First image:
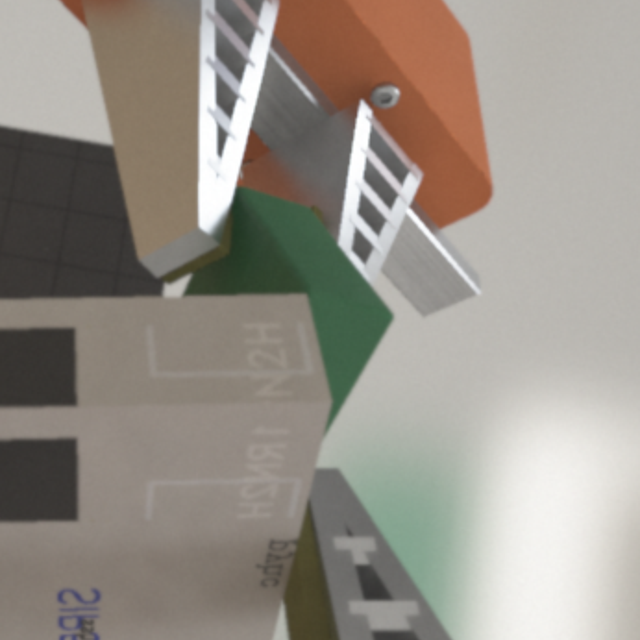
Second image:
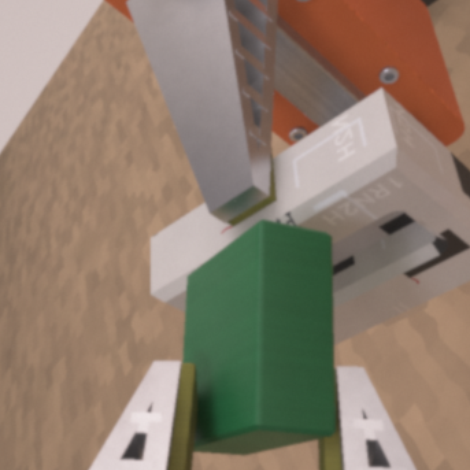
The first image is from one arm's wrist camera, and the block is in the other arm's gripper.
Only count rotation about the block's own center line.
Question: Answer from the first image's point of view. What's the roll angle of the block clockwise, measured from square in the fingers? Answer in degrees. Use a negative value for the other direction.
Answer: -26

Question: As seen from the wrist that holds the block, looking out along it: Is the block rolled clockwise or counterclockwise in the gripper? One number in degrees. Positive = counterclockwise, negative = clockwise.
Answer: -26

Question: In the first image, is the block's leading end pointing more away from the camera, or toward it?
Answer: toward
